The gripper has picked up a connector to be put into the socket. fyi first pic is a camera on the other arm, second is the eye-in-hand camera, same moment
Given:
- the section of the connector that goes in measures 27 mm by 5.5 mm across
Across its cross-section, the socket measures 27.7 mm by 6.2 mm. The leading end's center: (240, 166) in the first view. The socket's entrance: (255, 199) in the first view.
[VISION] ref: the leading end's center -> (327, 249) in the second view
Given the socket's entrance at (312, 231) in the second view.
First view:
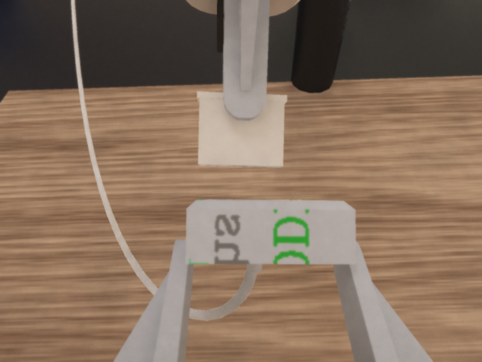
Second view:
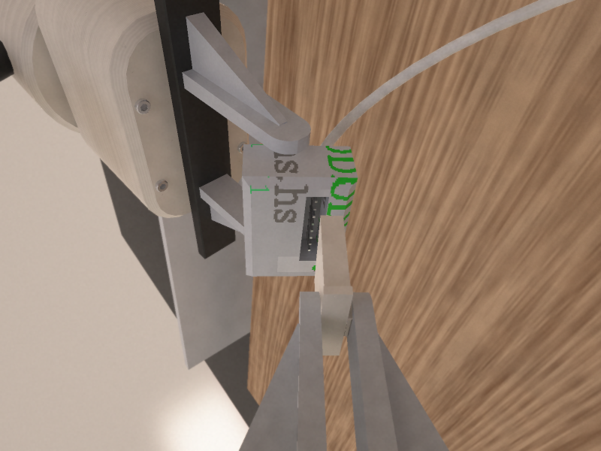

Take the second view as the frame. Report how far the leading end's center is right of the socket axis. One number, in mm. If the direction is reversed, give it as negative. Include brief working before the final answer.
Leading end at (327, 249), socket at (312, 231)
Gap along the axis ≈ 10.7 mm
Pushed straight in, it lands at (323, 220)
Its miss has a component of 11.8 px right
Scale that way ≈ 3.47 px/mm
Offset = 11.8 / 3.47 = 3.4 mm
So: +3.4

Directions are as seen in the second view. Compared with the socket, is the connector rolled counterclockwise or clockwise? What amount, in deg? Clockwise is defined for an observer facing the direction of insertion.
3° counterclockwise

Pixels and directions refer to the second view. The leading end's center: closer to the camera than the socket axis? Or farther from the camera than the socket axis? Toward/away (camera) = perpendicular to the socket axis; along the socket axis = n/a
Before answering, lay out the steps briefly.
The second view: leading end at (327, 249), socket at (312, 231)
The first view: leading end at (240, 166), socket at (255, 199)
Let g be the gap along the axis, d the offset away from the second view's camera, and s the offset to the right in the second view
s ≈ 3.4 mm
In the second view it looks 5.3 mm out along the axis: 0.75 g + 0.66 d - 0.01 s = 5.3
In the first view it looks -4.8 mm across the axis (right is positive): 0.97 d - 0.26 s = -4.8
Solving: g = 10.7 mm, d = -4.0 mm
So: closer

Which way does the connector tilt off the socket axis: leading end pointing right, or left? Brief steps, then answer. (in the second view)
Leading end at (327, 249)
20 mm back along its center line: (331, 316)
If it were straight, that would be at (336, 316)
The difference has a component of 5.1 px left
At about 4.3 px/mm, that's 5.1 / 4.3 = 1.2 mm
Its back end leans asin(1.2 / 20) = 3° that way, so its leading end points right
So: right

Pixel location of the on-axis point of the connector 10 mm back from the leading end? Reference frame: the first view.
(241, 135)

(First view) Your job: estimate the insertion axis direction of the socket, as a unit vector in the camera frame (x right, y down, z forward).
[-0.01, 1.00, -0.05]

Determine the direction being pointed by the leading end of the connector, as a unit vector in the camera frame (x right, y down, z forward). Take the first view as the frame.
[-0.02, 1.00, 0.01]

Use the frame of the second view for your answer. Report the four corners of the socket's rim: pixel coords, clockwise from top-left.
(306, 196), (329, 196), (318, 260), (299, 260)

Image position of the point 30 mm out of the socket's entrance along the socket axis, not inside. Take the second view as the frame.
(323, 323)

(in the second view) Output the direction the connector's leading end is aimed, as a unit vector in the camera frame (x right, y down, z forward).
[0.00, -0.74, 0.67]

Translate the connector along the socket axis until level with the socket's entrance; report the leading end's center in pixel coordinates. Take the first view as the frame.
(240, 199)

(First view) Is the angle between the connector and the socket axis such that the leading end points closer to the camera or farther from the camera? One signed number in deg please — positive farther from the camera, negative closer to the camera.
+3

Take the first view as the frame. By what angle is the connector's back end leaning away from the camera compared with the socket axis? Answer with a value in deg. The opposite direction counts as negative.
-3
